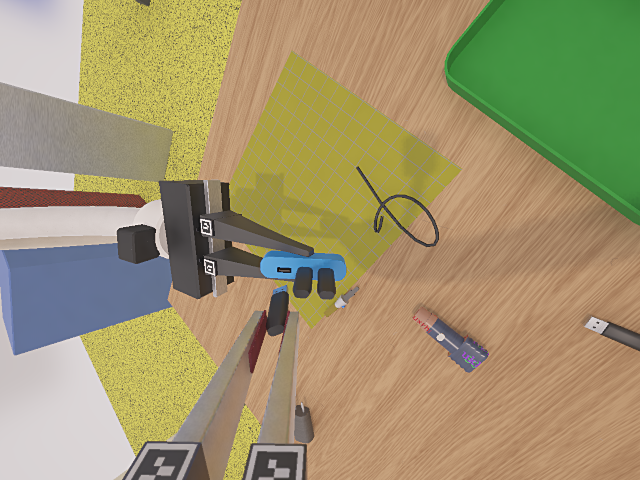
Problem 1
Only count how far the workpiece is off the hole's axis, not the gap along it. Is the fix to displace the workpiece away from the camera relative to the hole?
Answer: No

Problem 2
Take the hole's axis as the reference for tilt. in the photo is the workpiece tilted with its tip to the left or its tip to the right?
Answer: left

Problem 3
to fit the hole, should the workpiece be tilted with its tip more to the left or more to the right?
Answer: right

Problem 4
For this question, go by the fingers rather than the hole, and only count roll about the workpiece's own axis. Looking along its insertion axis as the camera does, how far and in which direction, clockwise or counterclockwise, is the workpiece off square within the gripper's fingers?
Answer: It's 21° counterclockwise off square in the fingers.

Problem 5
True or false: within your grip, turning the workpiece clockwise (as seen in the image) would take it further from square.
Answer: False

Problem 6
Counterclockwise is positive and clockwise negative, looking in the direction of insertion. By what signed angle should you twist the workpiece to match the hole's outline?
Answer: -23°

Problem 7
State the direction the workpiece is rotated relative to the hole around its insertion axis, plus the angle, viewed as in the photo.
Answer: counterclockwise, 23°

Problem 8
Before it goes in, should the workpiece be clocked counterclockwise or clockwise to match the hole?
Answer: clockwise
